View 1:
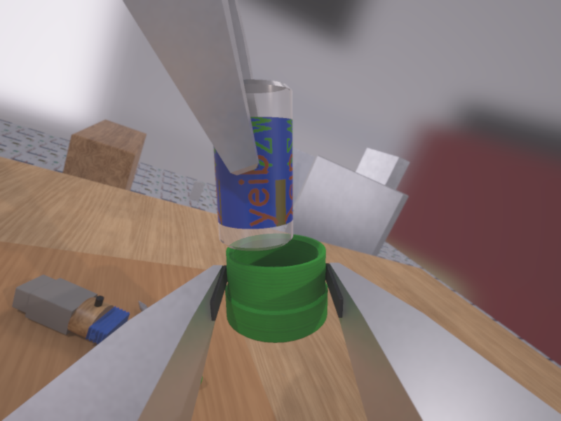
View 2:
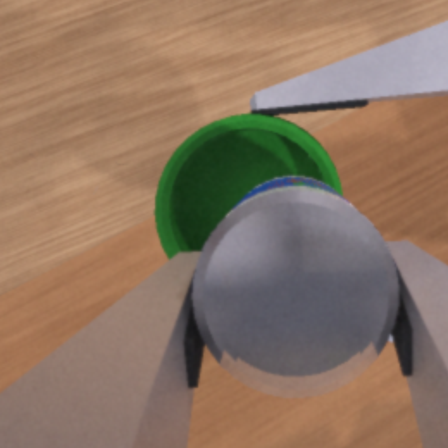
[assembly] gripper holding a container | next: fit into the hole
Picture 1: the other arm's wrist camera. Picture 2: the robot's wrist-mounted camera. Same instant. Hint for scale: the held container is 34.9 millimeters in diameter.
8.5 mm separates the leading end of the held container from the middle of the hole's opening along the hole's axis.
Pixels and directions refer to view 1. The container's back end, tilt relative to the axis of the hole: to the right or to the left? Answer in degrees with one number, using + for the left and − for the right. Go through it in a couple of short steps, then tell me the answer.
Leading end at [256, 239]
50 mm back along its center line: [252, 130]
If it were straight, that would be at [253, 130]
The difference has a component of 0.3 px to the left
At about 2.28 px/mm, that's 0.3 / 2.28 = 0.1 mm
Its back end leans asin(0.1 / 50) = 0° that way
Answer: 0
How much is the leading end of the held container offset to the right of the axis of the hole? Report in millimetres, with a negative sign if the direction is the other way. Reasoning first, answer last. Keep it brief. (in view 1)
Leading end at [256, 239], hole at [276, 248]
Gap along the axis ≈ 8.5 mm
Pushed straight in, it lands at [257, 256]
Its miss has a component of 19.0 px to the left
Scale that way ≈ 2.0 px/mm
Offset = 19.0 / 2.0 = 9.5 mm
Answer: -9.5
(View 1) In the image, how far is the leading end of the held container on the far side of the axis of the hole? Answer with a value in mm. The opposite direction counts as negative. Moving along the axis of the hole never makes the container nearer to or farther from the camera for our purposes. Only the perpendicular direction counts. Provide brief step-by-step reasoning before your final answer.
Leading end at [256, 239], hole at [276, 248]
Gap along the axis ≈ 8.5 mm
Pushed straight in, it lands at [257, 256]
Its miss has a component of 7.6 px nearer to the camera
Scale that way ≈ 0.72 px/mm
Offset = 7.6 / 0.72 = 10.6 mm
Answer: -10.6
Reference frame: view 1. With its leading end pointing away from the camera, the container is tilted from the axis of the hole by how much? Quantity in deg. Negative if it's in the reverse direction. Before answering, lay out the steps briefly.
If it were straight, the container would be seen about 72° from end-on
It's seen about 72° from end-on
Its back end leans 72 - 72 = 0°
Answer: 0
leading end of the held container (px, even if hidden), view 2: [293, 243]
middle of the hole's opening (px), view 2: [249, 209]
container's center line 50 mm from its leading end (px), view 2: [294, 276]
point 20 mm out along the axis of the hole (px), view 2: [245, 215]
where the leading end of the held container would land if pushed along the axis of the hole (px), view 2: [292, 239]
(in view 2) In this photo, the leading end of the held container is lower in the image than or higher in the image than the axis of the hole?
lower
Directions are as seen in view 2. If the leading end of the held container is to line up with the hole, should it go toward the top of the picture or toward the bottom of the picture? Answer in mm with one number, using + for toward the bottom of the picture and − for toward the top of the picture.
-8.1
